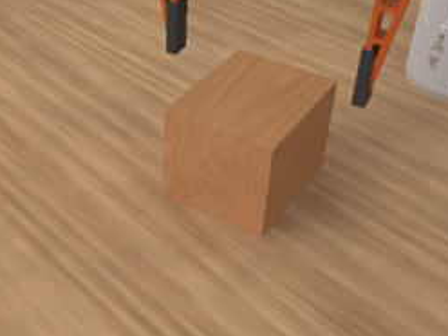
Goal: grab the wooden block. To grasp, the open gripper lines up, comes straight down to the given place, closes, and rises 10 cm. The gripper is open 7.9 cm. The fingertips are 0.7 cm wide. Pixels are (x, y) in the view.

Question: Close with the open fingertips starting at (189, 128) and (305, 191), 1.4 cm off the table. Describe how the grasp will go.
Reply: It's held firmly, and lifts cleanly.
